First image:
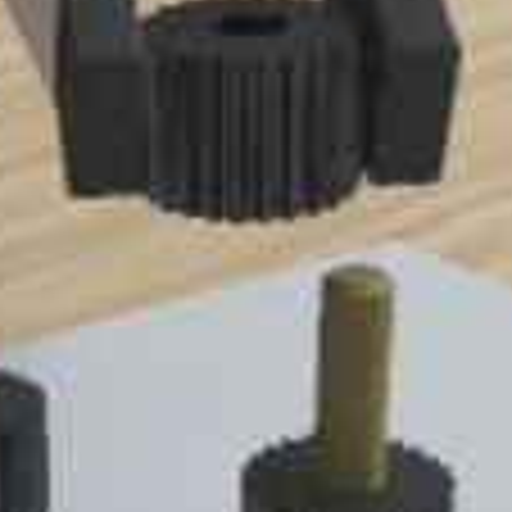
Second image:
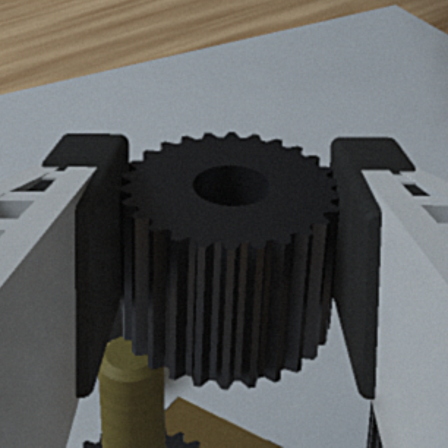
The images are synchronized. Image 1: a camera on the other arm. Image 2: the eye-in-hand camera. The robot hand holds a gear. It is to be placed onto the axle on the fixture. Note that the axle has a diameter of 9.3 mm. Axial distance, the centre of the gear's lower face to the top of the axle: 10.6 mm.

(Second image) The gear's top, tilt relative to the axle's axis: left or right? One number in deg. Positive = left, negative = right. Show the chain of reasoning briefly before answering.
Leading end at [225, 316]
20 mm back along its center line: [231, 186]
If it were straight, that would be at [227, 188]
The difference has a component of 4.5 px right
At about 8.07 px/mm, that's 4.5 / 8.07 = 0.6 mm
Its top leans asin(0.6 / 20) = 2° that way, so its leading end points left
Answer: -2
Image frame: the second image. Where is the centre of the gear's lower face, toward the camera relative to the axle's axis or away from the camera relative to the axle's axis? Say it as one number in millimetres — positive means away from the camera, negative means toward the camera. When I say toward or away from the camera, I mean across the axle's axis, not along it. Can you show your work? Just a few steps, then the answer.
The second image: leading end at [225, 316], axle at [130, 352]
The first image: leading end at [247, 183], axle at [358, 273]
Let g be the gap along the axis, d the offset away from the second image's camera, and s the offset to the right in the second image
s ≈ 12.9 mm
In the second image it looks 3.7 mm out along the axis: 0.74 g + 0.67 d - 0.04 s = 3.7
In the first image it looks 10.6 mm out along the axis: 0.93 g - 0.35 d - 0.1 s = 10.6
Solving: g = 10.7 mm, d = -5.5 mm
Answer: -5.5
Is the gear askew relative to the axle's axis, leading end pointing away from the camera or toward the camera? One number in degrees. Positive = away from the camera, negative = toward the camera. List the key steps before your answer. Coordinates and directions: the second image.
Leading end at [225, 316]
20 mm back along its center line: [231, 186]
If it were straight, that would be at [227, 188]
The difference has a component of 2.7 px away from the camera
At about 4.48 px/mm, that's 2.7 / 4.48 = 0.6 mm
Its top leans asin(0.6 / 20) = 2° that way, so its leading end points toward the camera
Answer: -2
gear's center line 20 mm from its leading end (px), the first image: [248, 25]
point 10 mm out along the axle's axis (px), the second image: [128, 295]
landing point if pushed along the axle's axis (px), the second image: [224, 377]
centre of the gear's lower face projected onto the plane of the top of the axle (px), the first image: [245, 263]
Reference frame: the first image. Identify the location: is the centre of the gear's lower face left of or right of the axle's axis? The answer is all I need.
left
